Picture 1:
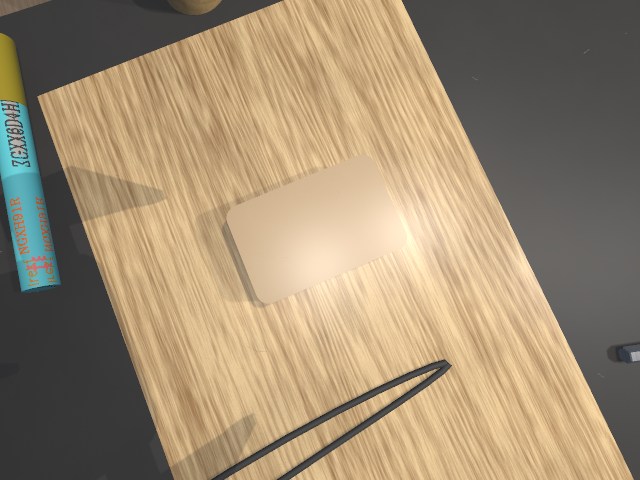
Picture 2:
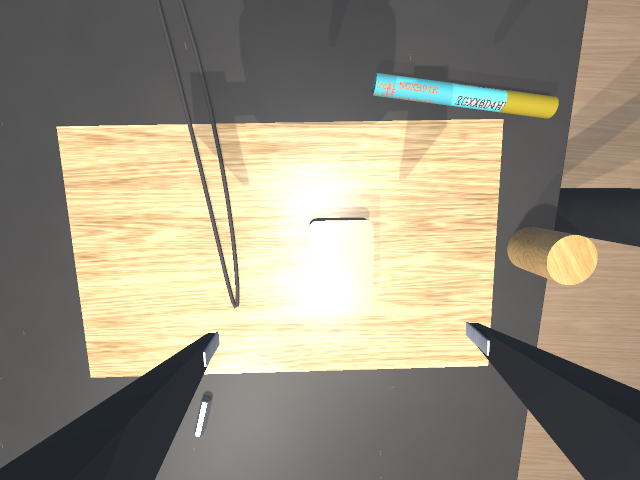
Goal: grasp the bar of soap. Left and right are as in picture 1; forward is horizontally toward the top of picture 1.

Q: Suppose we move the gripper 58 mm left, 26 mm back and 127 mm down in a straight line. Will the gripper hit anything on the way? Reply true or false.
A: false
